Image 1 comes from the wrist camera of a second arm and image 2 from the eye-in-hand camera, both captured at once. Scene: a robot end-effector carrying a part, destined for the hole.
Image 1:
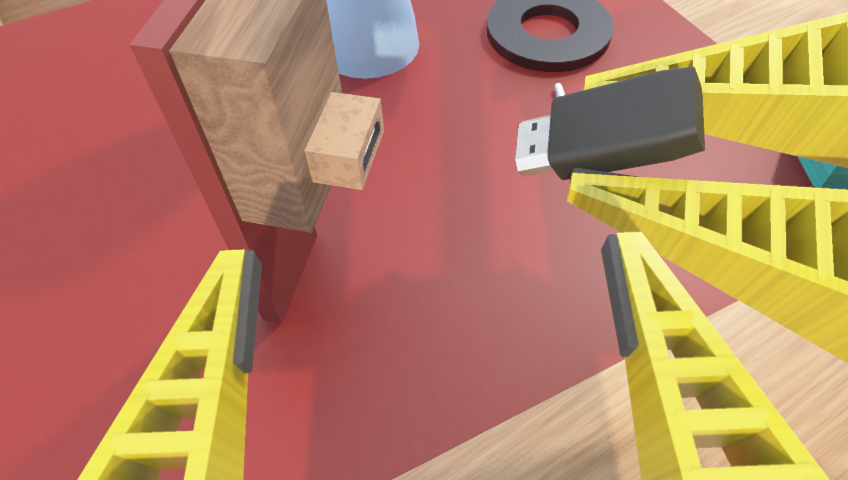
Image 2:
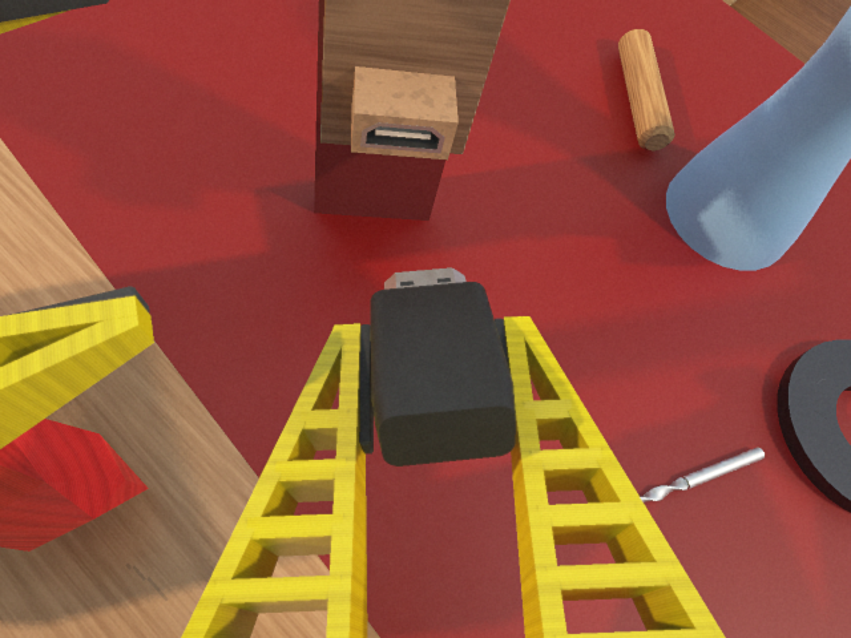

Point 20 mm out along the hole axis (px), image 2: [405, 218]
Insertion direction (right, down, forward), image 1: [-0.97, -0.16, 0.15]
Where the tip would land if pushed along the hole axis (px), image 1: [372, 125]
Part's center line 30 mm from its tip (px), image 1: [652, 118]
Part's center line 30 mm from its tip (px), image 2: [441, 391]

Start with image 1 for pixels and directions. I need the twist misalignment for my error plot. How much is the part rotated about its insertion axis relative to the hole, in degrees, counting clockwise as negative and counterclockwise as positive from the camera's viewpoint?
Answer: 11°

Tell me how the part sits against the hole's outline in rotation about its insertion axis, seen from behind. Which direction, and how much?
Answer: Counterclockwise, 11 degrees
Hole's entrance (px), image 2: [403, 137]
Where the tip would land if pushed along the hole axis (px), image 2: [418, 125]

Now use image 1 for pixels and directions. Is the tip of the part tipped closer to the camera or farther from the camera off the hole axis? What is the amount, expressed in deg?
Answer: Farther, 23 deg

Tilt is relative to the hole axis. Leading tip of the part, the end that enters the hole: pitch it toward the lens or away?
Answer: Toward the lens
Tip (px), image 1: [520, 146]
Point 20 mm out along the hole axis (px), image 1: [452, 155]
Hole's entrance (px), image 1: [371, 143]

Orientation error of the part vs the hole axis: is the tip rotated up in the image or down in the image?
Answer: Down

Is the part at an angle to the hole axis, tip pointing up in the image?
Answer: No
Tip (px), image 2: [424, 280]

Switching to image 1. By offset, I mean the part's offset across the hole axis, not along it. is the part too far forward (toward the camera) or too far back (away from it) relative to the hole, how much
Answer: too far forward, 1 mm
